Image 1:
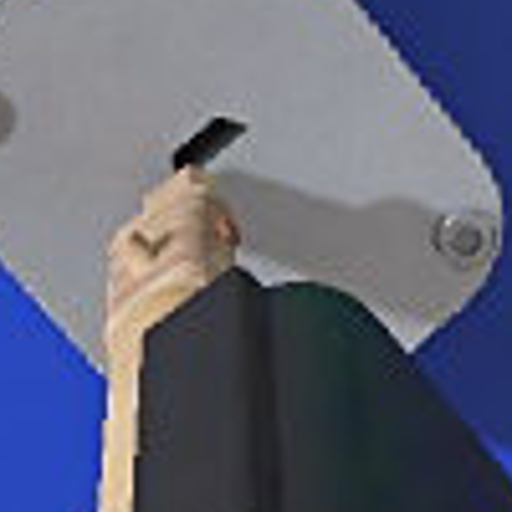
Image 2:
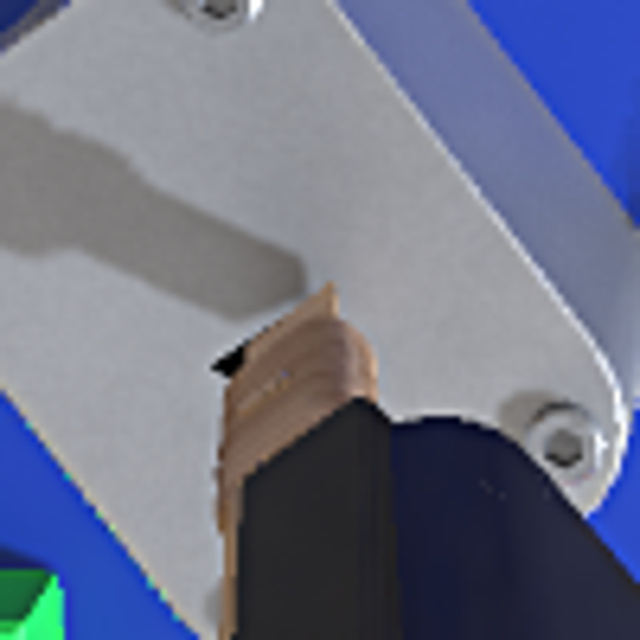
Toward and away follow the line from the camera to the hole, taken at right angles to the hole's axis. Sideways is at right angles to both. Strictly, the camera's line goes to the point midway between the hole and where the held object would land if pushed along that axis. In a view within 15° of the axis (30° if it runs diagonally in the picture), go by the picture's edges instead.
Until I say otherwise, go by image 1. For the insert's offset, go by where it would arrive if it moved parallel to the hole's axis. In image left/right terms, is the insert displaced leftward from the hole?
Yes
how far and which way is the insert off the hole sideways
2.9 mm left
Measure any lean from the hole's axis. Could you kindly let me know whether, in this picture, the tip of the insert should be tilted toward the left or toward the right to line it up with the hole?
The tip should be tilted toward the left.
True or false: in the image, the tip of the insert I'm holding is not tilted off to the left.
True
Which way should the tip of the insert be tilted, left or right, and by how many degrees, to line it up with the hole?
Left, 12 degrees
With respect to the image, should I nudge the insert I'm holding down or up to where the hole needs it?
up
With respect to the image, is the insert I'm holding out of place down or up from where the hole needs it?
down
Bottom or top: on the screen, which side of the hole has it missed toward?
bottom
